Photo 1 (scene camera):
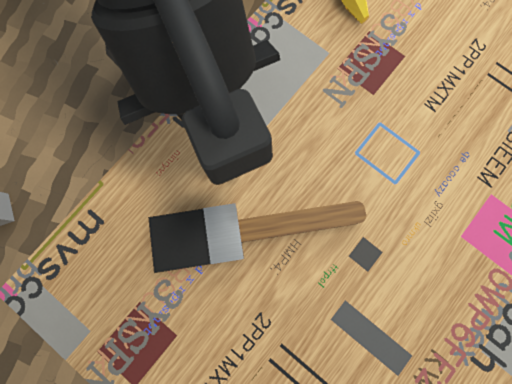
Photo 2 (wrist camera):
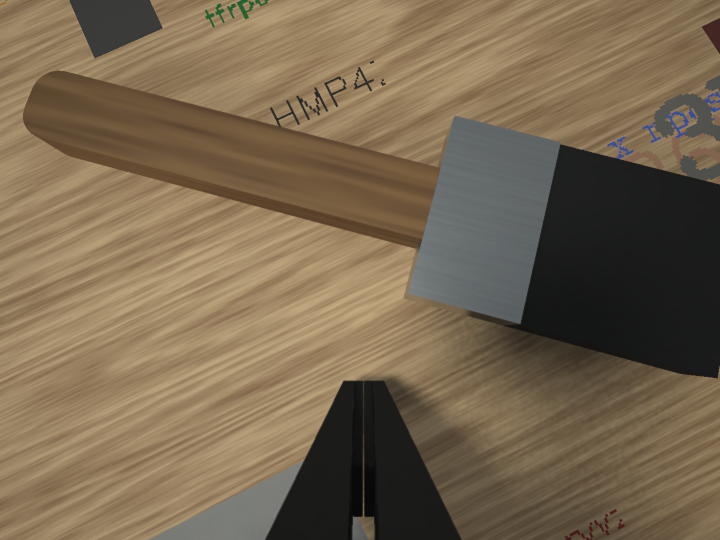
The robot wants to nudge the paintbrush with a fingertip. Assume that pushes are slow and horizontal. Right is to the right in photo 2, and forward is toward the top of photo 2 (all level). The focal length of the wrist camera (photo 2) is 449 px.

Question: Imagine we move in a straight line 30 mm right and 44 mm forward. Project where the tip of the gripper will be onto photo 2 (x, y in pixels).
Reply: (485, 218)

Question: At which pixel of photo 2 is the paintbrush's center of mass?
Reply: (431, 210)

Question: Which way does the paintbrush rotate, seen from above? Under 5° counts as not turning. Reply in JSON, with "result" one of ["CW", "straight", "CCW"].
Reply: {"result": "CCW"}
